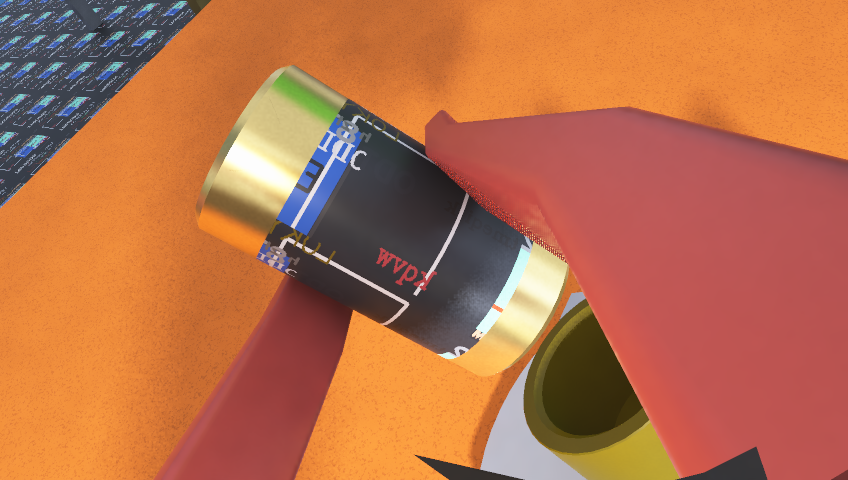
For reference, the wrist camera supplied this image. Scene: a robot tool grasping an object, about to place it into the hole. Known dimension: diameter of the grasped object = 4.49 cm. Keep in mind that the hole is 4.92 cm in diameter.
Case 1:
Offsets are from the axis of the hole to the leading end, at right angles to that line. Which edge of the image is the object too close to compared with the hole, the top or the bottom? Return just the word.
bottom

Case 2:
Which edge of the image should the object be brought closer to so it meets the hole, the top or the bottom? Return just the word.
top

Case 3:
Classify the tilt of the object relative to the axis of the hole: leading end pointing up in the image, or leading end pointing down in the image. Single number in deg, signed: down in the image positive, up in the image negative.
-11

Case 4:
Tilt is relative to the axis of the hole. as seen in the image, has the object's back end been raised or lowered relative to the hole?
it's been lowered.

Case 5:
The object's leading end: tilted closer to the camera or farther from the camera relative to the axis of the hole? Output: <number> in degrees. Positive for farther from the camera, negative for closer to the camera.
-4

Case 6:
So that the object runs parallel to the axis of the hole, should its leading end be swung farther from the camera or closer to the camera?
Farther

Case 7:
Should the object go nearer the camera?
No

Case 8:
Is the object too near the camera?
Yes

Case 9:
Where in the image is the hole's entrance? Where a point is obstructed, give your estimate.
x=599, y=359

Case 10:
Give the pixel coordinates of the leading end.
x=519, y=302

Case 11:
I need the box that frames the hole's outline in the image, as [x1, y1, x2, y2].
[538, 295, 671, 431]

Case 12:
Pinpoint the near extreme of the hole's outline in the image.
x=644, y=397

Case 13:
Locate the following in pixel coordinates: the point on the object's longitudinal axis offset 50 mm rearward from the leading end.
x=359, y=210

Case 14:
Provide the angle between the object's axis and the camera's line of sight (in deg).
66°

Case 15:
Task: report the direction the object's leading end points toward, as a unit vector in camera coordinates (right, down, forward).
[0.85, 0.49, 0.21]

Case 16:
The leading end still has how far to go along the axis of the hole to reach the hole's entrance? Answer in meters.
0.0393 m

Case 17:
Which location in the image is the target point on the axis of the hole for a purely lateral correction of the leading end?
x=513, y=283

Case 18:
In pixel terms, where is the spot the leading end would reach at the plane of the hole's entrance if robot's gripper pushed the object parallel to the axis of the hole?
x=610, y=381

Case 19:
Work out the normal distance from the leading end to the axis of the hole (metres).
0.0110 m
